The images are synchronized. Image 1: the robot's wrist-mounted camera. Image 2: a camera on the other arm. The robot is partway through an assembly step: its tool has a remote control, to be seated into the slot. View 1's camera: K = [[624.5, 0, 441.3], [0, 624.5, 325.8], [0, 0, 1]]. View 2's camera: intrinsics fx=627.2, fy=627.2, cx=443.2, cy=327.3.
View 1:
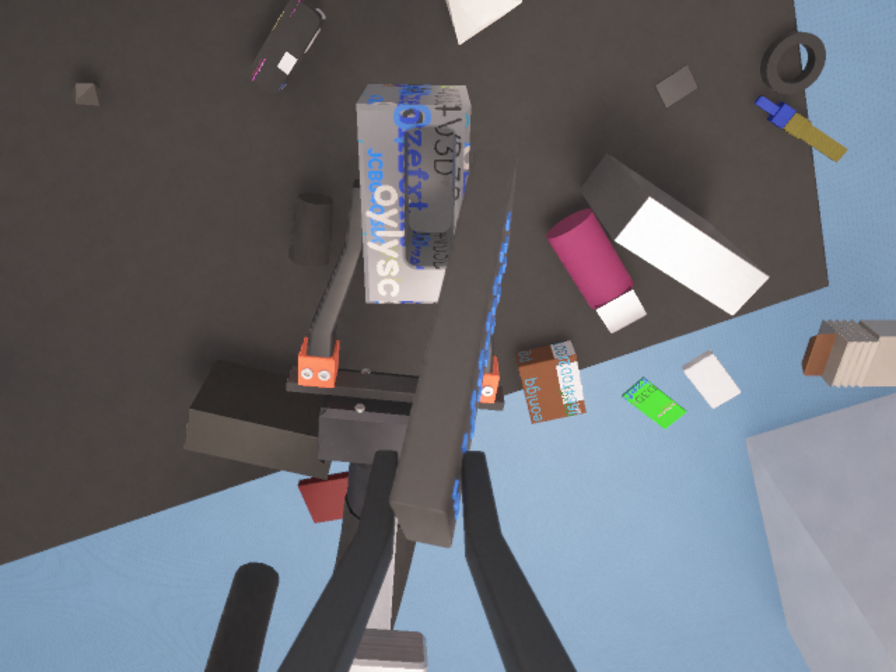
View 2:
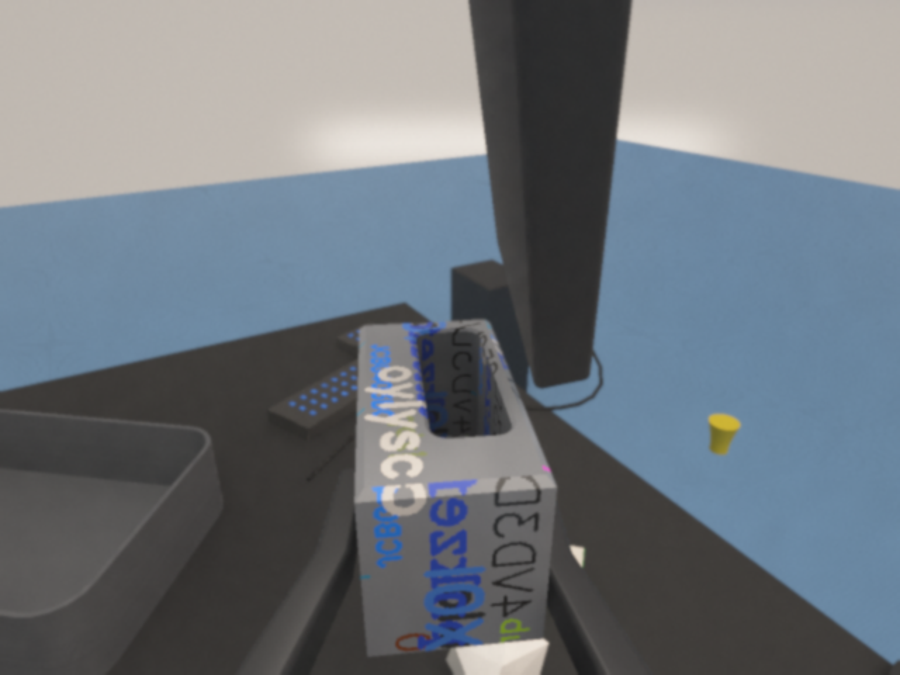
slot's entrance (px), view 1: (429, 201)
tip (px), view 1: (493, 201)
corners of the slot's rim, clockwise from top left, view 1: (403, 127), (456, 128), (452, 267), (405, 267)
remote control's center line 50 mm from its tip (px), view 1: (466, 328)
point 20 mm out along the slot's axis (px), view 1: (429, 220)
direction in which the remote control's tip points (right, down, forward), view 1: [0.20, -0.86, 0.46]
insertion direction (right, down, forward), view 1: [-0.01, -0.49, 0.87]
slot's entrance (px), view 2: (458, 374)
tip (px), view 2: (540, 302)
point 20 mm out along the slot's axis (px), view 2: (458, 301)
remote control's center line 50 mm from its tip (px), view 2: (535, 155)
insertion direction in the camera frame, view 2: [0.00, 0.90, 0.43]
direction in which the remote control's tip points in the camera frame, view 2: [0.15, 0.51, 0.85]
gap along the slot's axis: 0.0161 m
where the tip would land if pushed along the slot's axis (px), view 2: (536, 358)
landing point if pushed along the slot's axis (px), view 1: (489, 186)
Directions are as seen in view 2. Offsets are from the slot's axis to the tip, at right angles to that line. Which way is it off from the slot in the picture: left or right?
Right
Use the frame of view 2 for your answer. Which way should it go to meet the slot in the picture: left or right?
Left
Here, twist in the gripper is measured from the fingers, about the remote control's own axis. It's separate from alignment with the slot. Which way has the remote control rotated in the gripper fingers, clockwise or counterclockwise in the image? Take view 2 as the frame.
Counterclockwise
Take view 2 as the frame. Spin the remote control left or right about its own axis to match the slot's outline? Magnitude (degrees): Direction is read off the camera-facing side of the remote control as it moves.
0.0 deg
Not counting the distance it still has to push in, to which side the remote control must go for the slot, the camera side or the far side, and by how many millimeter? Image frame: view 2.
To the camera side, 10.2 mm.
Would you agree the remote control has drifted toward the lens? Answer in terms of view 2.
No
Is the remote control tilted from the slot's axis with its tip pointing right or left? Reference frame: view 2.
right
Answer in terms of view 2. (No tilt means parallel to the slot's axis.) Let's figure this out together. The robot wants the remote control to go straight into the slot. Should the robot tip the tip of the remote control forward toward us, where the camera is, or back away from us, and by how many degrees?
Forward toward us, 33.7 degrees.
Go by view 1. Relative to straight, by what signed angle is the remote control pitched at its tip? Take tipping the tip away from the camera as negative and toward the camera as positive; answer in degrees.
+30.7°
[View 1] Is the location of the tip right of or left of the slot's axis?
right
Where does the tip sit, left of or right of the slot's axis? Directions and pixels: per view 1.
right
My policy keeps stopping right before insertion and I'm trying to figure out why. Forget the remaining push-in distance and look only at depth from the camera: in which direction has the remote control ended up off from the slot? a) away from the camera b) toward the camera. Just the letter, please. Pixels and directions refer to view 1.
b
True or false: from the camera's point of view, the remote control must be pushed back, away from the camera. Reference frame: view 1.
True
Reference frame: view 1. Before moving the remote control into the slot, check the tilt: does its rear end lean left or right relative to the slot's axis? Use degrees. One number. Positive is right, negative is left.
-15.6
